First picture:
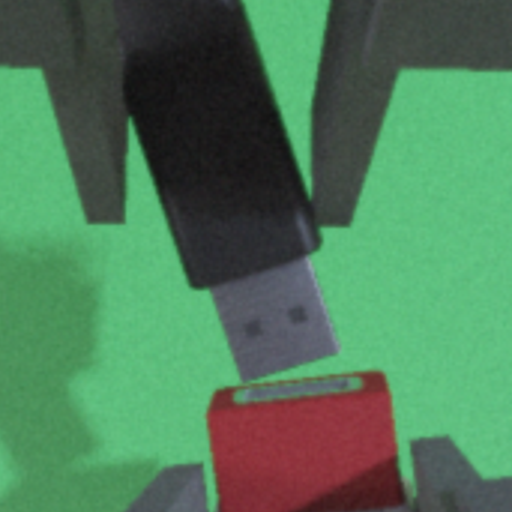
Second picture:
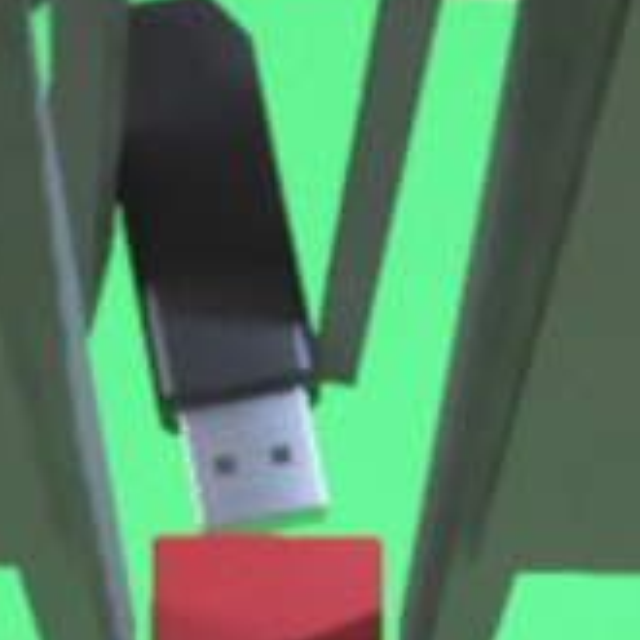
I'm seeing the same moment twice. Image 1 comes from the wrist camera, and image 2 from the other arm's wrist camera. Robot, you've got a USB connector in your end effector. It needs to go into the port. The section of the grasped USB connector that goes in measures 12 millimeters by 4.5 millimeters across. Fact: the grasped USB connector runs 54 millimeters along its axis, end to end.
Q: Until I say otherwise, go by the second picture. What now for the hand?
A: Tilt the USB connector's back end 11° right, pivoting on its tip. Then slide it straight in.

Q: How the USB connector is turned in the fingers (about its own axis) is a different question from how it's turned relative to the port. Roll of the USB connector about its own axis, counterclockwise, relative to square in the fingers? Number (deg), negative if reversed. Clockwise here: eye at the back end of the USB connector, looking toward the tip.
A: -6
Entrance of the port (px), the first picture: (297, 389)
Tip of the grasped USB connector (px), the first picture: (291, 364)
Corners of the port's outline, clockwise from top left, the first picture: (245, 391), (350, 379), (351, 388), (243, 400)
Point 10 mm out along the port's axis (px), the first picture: (286, 305)
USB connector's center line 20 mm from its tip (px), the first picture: (235, 201)
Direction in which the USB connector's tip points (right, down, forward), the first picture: [0.33, 0.94, 0.11]
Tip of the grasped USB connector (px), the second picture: (264, 526)
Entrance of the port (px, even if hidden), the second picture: (267, 557)
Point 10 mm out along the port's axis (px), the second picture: (268, 456)
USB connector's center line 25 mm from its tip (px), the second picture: (216, 281)
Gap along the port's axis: 3.0 mm
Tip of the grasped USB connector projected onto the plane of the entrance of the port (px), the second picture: (264, 557)
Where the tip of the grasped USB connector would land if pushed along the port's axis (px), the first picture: (295, 390)
